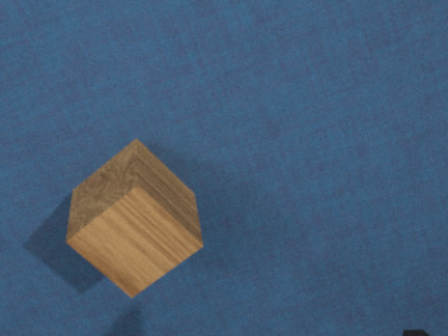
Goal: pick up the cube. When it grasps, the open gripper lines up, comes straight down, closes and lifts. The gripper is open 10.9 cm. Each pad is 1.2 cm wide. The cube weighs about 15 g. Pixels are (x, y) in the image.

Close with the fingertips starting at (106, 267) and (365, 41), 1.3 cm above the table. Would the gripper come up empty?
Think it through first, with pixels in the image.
Way in: clear.
The fingers overlap it by 1.6 cm from their tips.
Width at the pads: 3.1 cm
Once gripped, the pads press on it about 10° from head-on.
Weight: about 15 g
Center of mass: (134, 216), 0.9 cm horizontally from the middle of where it's gripped
The pads can hold that.
Answer: No
